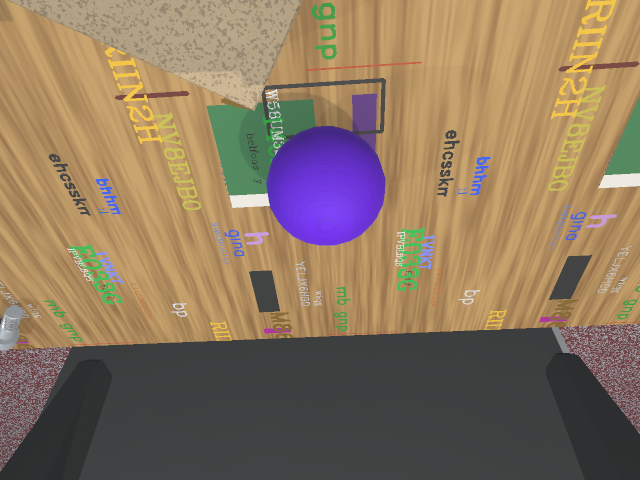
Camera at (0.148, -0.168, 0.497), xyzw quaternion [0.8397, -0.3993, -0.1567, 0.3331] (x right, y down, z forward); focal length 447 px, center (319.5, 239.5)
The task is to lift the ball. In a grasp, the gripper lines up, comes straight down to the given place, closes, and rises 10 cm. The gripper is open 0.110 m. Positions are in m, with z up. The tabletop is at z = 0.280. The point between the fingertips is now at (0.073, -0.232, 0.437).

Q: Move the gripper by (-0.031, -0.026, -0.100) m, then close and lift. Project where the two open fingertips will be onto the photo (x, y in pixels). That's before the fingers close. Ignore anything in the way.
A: (208, 224) and (441, 220)

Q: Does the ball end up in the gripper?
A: No

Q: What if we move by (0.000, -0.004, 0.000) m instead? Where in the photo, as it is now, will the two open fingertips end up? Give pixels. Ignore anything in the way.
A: (124, 373) and (560, 367)

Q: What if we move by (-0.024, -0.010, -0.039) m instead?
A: (145, 306) and (459, 301)

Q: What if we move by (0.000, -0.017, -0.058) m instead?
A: (208, 239) and (514, 234)

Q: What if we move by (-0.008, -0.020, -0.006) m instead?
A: (172, 384) and (557, 379)
